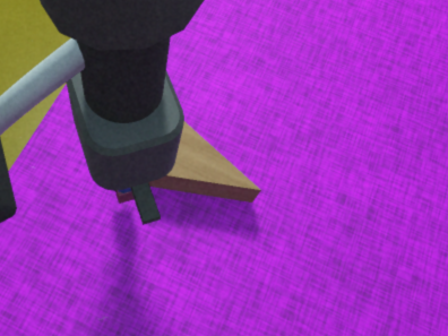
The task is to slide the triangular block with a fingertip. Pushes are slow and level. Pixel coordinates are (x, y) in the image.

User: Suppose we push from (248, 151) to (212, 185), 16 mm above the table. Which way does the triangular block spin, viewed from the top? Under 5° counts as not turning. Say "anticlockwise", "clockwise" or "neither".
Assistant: clockwise
